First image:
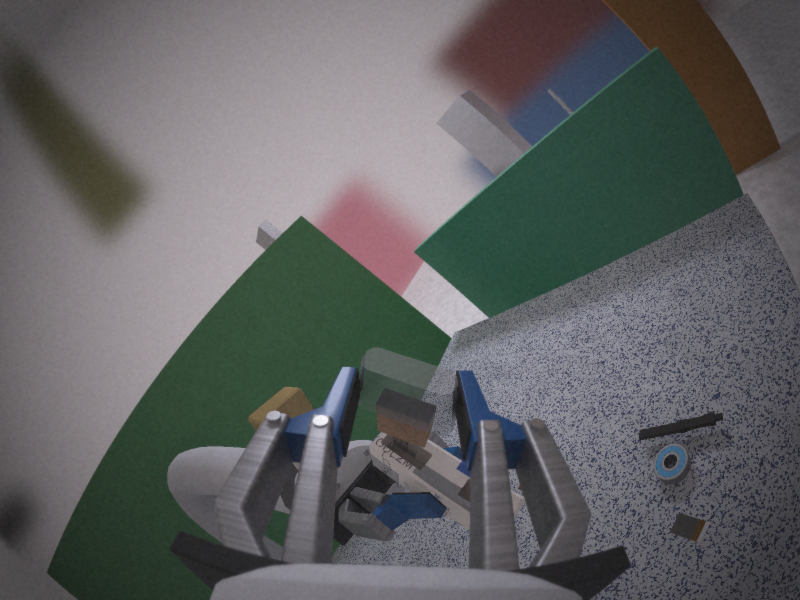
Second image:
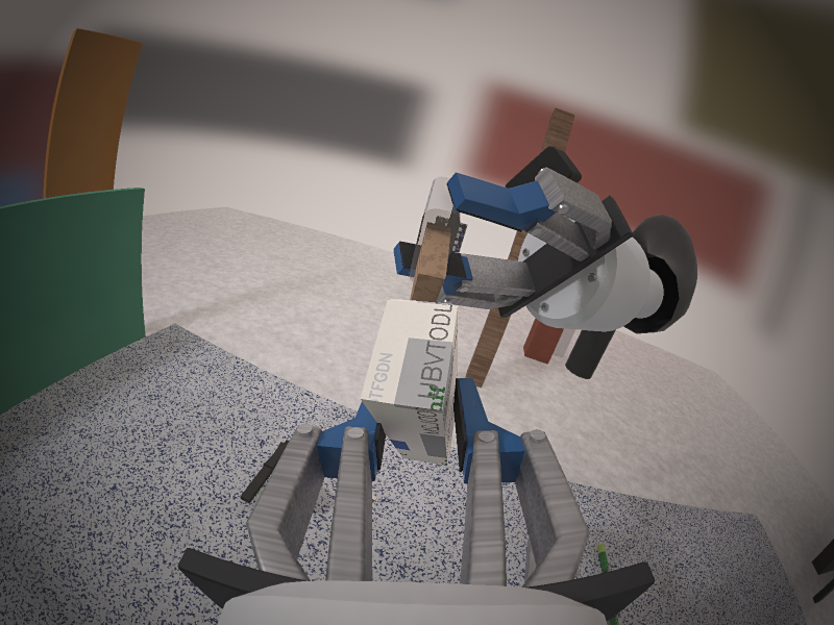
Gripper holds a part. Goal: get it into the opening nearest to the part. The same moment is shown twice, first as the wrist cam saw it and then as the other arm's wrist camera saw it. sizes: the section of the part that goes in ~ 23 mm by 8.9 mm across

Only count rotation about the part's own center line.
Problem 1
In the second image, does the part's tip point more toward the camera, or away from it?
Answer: Toward

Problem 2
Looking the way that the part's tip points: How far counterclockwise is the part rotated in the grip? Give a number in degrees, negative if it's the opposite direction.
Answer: -20

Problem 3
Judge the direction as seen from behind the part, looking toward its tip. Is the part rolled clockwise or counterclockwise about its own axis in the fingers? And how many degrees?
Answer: 20° clockwise

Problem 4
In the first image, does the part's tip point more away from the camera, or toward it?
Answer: Away
